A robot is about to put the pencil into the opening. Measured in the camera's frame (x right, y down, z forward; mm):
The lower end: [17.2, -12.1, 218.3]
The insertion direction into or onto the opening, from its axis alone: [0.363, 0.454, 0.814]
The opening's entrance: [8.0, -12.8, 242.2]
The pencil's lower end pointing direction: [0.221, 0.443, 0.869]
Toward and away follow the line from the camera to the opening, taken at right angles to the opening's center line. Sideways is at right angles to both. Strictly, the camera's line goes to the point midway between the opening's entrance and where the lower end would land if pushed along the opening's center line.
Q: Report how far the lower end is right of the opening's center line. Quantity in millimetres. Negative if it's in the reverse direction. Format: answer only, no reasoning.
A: 9.2
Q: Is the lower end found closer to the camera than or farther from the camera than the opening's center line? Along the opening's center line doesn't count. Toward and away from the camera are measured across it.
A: Closer
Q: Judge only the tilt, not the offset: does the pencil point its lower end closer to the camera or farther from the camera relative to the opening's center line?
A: Farther
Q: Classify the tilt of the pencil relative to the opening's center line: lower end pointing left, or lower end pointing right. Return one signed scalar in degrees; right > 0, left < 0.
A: -7
